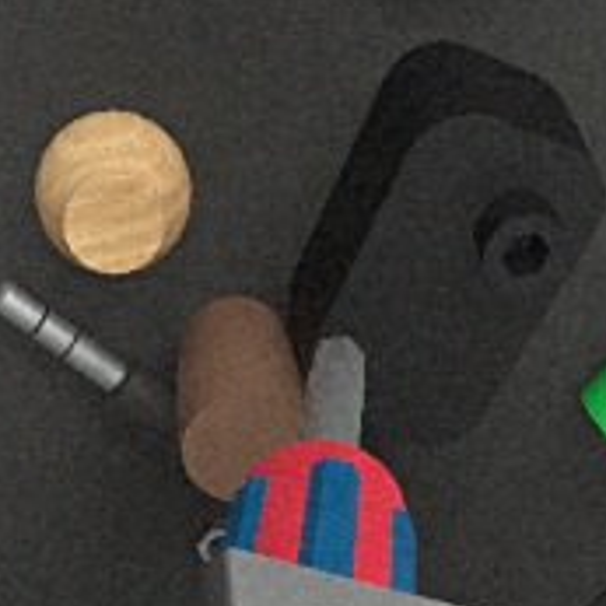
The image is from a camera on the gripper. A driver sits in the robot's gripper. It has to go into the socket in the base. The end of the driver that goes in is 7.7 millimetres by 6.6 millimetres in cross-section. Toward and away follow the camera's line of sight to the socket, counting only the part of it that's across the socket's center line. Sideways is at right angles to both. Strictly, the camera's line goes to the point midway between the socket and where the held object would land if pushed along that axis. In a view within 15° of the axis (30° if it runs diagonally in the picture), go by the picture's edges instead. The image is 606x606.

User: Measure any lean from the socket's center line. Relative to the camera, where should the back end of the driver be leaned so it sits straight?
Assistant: Away from the camera
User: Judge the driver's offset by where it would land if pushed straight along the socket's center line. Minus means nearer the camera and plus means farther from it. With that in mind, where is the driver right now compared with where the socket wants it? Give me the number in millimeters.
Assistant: -20.9 mm
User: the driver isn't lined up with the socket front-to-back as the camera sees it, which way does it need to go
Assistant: back, away from the camera
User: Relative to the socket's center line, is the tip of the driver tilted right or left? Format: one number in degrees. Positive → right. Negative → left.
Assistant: 4.4
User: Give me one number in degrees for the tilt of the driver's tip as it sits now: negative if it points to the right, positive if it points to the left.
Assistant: -4.4°
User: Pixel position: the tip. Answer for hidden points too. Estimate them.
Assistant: (338, 360)
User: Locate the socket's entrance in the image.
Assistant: (525, 255)
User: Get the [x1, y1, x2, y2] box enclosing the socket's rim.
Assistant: [502, 233, 549, 276]
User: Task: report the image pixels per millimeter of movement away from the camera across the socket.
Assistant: 5.4
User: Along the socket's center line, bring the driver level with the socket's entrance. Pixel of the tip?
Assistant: (308, 213)
